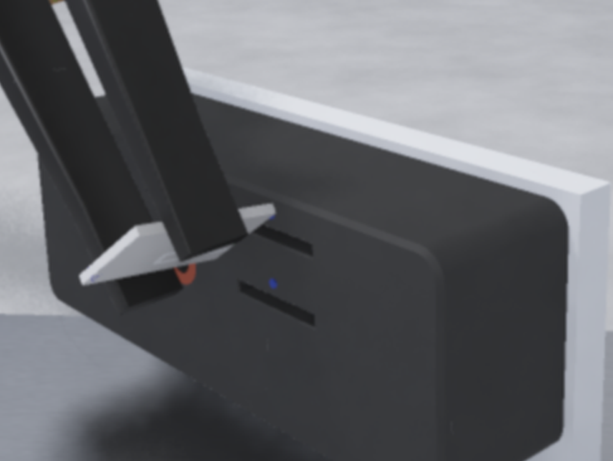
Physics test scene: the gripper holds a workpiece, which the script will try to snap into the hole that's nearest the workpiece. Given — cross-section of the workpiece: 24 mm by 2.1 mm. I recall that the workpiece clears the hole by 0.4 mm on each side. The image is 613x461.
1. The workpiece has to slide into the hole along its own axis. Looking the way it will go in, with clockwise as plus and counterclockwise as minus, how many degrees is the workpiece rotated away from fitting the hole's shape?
-38°
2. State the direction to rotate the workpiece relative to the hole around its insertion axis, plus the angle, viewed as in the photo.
clockwise, 38°
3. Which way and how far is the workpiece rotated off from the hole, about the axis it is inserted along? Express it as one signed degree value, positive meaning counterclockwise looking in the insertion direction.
+38°
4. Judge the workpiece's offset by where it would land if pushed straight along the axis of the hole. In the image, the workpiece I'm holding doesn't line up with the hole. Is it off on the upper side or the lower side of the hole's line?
upper
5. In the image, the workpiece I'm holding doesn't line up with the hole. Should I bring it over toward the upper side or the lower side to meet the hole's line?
lower
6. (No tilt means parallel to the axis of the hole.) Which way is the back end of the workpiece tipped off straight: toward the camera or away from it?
The back end is tipped toward the camera.
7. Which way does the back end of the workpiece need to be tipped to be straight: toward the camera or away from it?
The back end needs to be tipped away from the camera.
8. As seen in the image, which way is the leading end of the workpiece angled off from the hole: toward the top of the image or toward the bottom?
bottom
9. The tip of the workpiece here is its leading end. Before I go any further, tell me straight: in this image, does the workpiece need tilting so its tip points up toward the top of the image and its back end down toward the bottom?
Yes
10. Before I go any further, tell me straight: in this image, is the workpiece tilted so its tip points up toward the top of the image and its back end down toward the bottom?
No
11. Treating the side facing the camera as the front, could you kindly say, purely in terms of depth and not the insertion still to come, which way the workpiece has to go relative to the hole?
Toward the front
